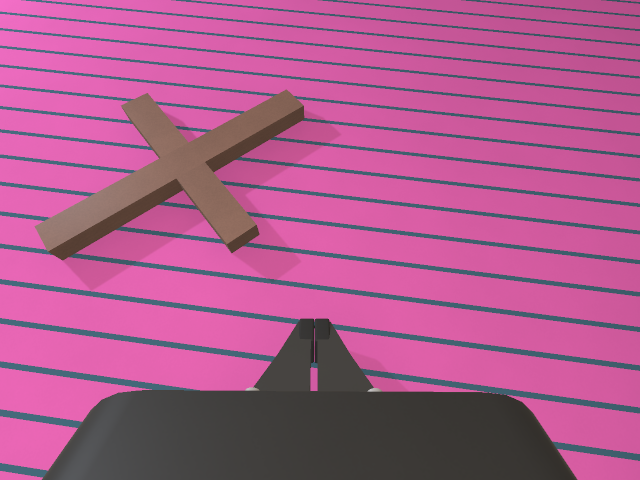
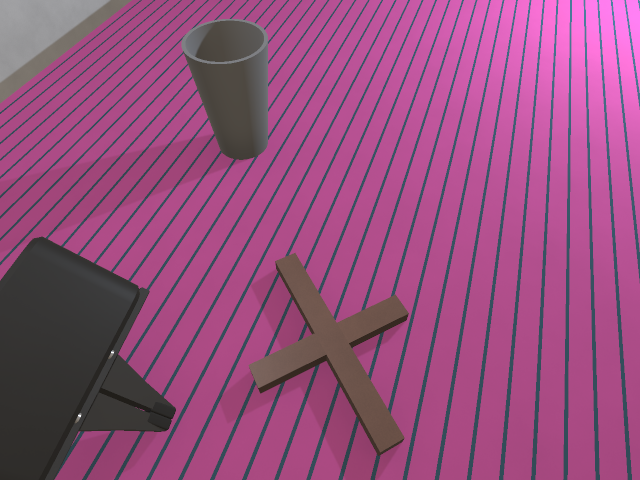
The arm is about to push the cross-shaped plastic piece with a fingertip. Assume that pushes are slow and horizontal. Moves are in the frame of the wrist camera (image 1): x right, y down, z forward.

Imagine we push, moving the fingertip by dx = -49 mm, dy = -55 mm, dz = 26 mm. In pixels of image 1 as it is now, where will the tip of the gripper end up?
[217, 206]

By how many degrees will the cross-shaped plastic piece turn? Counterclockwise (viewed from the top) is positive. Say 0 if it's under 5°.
0

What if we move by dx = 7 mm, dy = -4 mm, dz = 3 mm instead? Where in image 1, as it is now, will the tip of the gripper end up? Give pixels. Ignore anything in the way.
[331, 318]
